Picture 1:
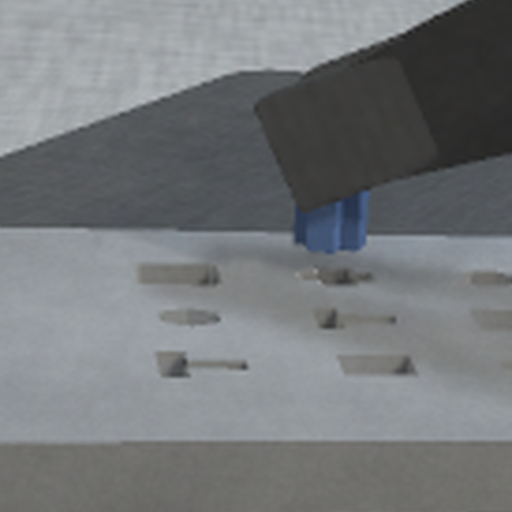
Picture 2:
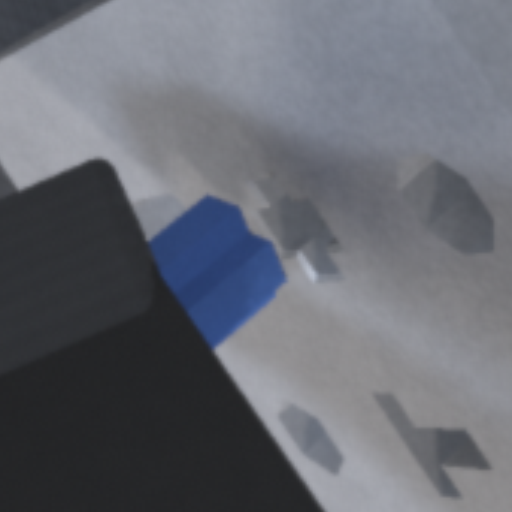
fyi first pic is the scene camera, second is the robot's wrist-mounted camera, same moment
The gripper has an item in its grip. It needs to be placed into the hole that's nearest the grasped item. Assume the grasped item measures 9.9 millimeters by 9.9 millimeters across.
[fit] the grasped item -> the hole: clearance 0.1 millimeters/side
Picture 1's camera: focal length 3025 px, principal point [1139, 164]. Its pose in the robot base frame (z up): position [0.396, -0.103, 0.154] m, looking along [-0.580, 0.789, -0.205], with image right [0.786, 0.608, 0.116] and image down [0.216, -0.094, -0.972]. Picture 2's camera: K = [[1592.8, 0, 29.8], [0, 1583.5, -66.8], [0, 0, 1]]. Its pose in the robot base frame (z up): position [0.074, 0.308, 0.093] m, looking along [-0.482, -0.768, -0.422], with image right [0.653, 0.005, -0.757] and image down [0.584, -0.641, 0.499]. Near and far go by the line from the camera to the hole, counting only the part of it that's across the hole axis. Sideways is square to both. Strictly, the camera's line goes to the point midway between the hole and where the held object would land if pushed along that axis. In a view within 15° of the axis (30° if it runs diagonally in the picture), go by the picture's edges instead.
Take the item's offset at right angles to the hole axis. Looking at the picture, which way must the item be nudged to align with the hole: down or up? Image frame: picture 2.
Down
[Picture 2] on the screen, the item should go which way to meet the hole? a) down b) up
a
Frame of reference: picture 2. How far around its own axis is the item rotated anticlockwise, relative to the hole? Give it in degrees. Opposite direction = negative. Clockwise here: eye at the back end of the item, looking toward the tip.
-24
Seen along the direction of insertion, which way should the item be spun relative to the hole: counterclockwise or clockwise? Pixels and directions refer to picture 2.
It should be spun counterclockwise.
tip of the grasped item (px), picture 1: [329, 245]
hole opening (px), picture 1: [336, 276]
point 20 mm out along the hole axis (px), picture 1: [344, 148]
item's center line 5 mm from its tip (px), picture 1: [331, 213]
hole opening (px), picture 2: [294, 229]
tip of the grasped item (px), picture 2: [243, 243]
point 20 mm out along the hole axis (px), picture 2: [127, 368]
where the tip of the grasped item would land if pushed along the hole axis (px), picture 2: [278, 215]
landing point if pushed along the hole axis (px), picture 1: [327, 273]
